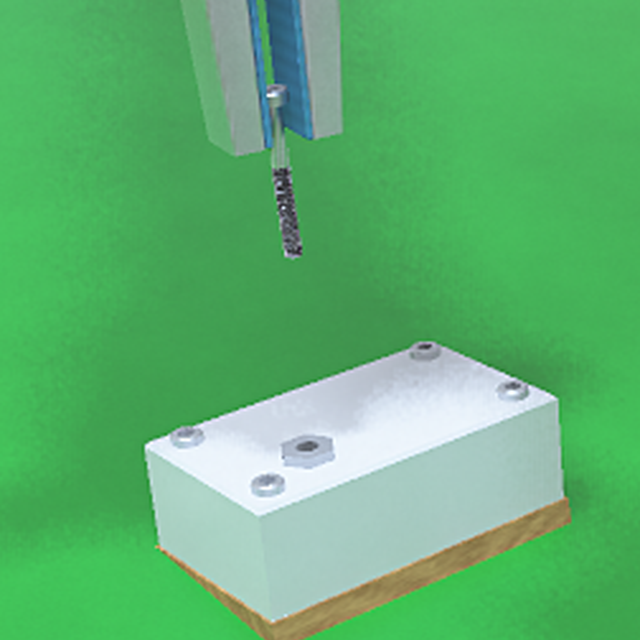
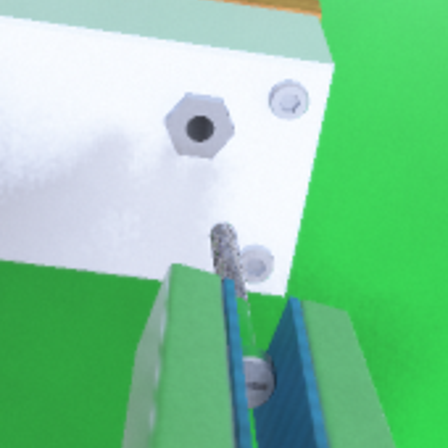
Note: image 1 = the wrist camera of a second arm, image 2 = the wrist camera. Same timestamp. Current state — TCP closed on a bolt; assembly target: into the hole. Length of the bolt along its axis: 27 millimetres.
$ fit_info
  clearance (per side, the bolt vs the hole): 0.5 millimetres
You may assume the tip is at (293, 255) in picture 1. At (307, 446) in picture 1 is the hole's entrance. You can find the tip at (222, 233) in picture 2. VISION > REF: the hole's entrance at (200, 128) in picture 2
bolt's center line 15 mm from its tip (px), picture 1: (280, 163)
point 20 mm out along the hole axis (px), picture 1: (294, 334)
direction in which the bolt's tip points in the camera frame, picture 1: [0.10, 0.89, 0.45]
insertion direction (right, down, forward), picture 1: [0.07, 0.89, 0.44]
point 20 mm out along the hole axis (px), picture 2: (205, 199)
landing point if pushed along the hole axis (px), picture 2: (210, 103)
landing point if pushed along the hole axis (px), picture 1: (316, 455)

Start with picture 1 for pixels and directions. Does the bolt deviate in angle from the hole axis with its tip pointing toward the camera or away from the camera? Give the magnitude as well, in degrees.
1° away

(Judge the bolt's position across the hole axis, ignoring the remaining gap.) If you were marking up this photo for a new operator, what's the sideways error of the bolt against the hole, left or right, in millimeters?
Right, 1.4 mm

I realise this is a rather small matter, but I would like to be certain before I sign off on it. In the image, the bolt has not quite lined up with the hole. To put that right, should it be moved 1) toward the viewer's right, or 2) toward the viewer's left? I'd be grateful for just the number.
2

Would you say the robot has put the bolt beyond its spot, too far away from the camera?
No

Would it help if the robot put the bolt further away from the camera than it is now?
Yes
